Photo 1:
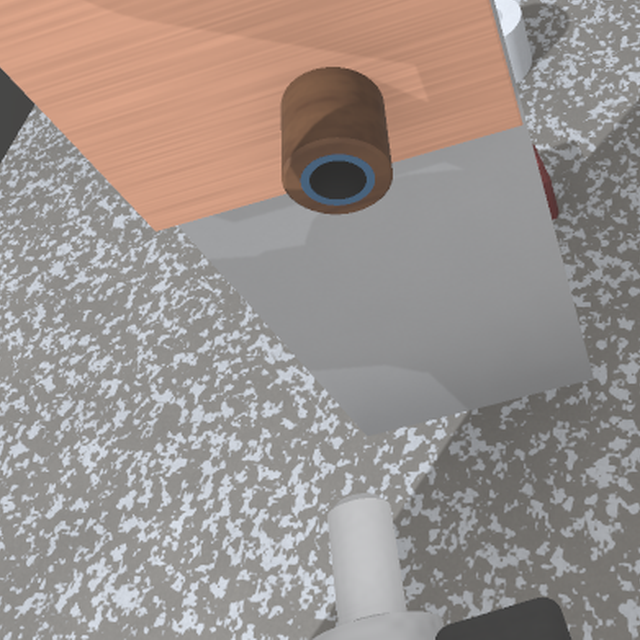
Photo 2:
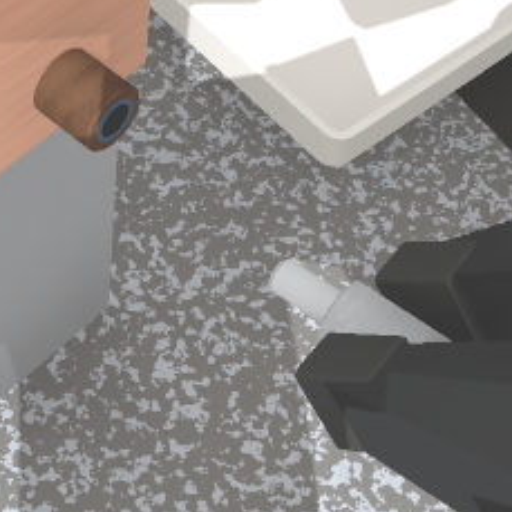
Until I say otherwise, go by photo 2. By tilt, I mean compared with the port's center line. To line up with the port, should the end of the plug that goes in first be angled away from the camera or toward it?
away

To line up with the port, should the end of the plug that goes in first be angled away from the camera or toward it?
away

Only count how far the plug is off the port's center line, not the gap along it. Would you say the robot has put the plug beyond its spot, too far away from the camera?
Yes

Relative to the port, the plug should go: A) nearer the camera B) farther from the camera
A

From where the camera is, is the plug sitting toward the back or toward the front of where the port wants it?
back

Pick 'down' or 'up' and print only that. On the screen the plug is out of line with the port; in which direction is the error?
down

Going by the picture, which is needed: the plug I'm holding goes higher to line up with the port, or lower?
higher

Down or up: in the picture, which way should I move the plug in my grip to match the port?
up

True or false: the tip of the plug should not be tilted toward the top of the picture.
False

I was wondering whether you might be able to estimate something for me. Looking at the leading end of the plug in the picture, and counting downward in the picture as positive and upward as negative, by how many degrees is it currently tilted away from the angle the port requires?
+3°
